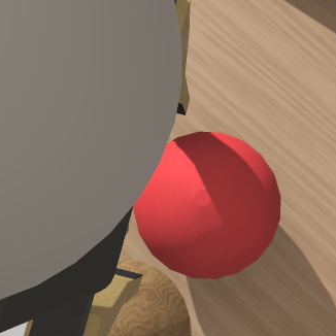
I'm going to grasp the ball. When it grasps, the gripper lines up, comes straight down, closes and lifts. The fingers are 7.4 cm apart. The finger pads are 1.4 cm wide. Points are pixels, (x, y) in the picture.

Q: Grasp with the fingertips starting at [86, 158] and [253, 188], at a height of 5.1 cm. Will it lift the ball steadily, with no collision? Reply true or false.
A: false
